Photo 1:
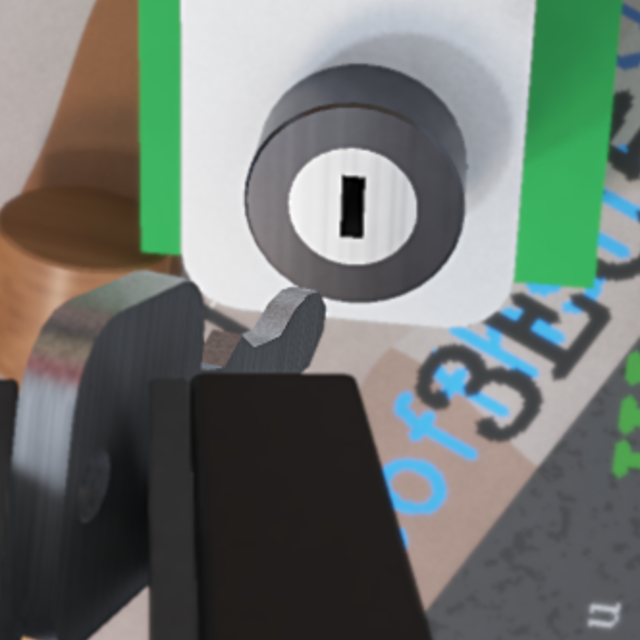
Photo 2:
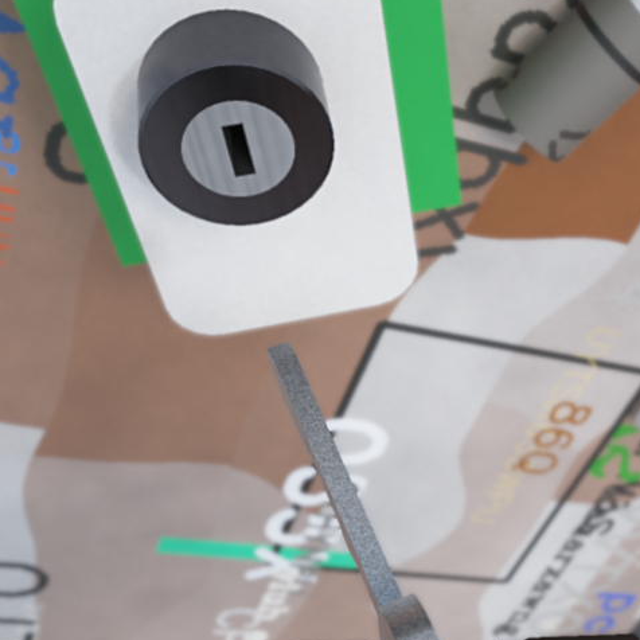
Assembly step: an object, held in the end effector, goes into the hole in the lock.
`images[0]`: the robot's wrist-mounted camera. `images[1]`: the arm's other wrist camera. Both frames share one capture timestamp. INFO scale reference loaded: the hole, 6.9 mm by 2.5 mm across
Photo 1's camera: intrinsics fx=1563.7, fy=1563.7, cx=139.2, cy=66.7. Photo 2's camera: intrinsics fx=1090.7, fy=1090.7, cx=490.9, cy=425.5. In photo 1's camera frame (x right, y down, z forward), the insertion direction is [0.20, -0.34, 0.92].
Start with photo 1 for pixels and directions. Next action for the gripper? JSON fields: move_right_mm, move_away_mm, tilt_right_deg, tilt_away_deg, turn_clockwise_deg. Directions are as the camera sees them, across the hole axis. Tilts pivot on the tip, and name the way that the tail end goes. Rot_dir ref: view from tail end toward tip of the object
{"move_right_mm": 1.6, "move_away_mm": 3.6, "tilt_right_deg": 14, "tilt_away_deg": 14, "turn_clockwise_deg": -2}
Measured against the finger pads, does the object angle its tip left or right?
right
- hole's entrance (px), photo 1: [352, 207]
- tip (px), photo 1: [312, 316]
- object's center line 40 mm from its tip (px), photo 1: [108, 451]
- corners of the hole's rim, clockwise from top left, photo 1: [341, 174], [366, 176], [363, 239], [339, 237]
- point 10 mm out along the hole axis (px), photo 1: [344, 251]
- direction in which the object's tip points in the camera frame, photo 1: [0.40, -0.05, 0.92]
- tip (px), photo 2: [277, 350]
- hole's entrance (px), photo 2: [238, 150]
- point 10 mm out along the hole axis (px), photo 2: [244, 202]
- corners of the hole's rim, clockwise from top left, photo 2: [220, 126], [242, 122], [256, 173], [235, 177]
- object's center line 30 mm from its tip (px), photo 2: [394, 619]
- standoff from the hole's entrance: 30 mm
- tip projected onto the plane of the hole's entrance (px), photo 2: [255, 176]
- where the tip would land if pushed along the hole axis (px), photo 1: [343, 170]
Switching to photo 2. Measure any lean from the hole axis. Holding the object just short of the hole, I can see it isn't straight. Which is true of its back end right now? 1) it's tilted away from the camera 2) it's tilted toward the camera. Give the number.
1
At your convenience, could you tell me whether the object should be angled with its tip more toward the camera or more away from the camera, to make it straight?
Away
